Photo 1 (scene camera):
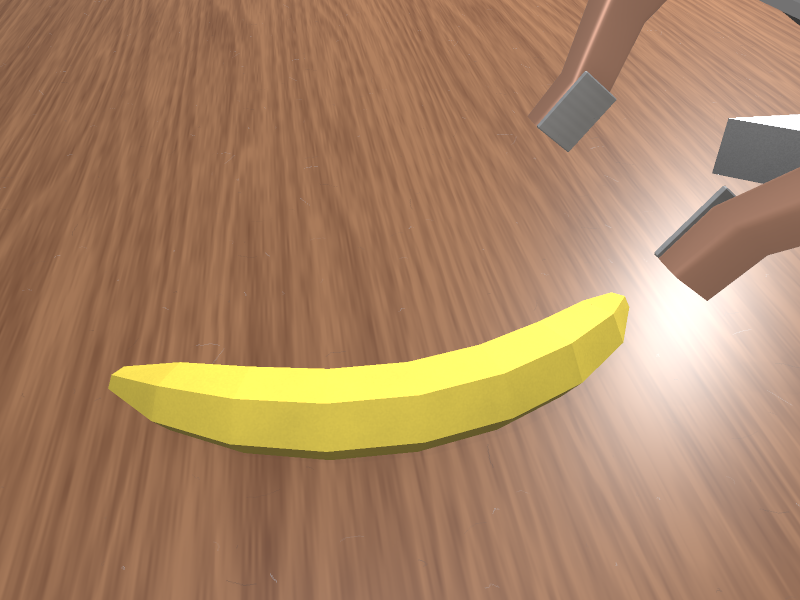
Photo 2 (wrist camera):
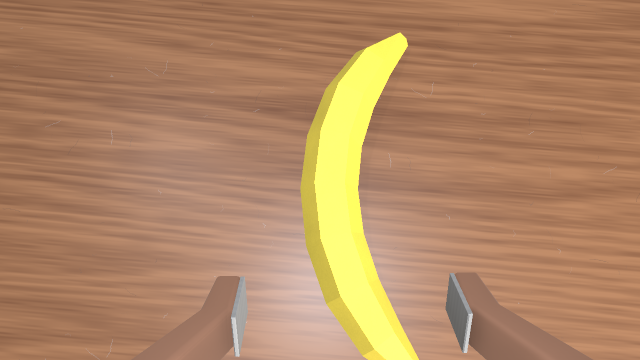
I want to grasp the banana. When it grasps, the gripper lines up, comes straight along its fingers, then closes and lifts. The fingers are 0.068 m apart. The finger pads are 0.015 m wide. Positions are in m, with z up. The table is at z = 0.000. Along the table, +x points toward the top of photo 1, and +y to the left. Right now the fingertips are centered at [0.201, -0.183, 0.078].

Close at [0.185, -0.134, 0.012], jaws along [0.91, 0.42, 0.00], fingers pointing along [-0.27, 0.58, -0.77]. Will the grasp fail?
No.
